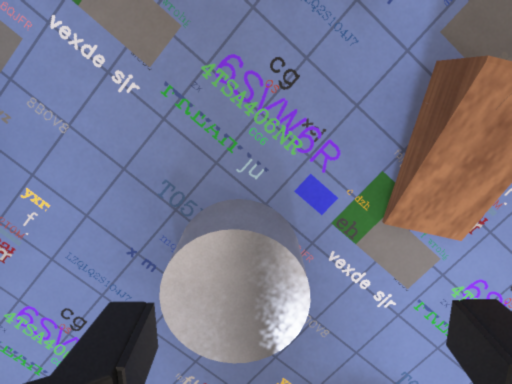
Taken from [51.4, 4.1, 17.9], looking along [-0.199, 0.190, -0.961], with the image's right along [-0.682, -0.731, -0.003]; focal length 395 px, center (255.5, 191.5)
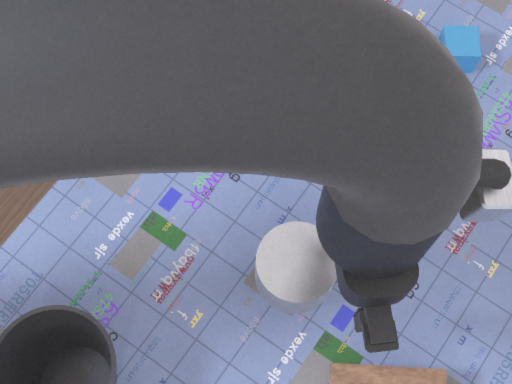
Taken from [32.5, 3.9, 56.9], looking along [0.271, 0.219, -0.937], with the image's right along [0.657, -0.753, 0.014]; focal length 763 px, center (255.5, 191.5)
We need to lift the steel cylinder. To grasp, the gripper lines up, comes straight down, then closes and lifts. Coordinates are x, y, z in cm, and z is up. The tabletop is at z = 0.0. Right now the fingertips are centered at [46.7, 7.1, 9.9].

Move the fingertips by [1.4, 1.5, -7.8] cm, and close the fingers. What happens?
It slips out as the fingers close.

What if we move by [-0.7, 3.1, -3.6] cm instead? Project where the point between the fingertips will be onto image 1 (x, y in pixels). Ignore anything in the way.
[235, 327]

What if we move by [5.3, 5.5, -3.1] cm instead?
[45, 260]

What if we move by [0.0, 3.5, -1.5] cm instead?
[204, 364]

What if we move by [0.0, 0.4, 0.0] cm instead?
[288, 334]
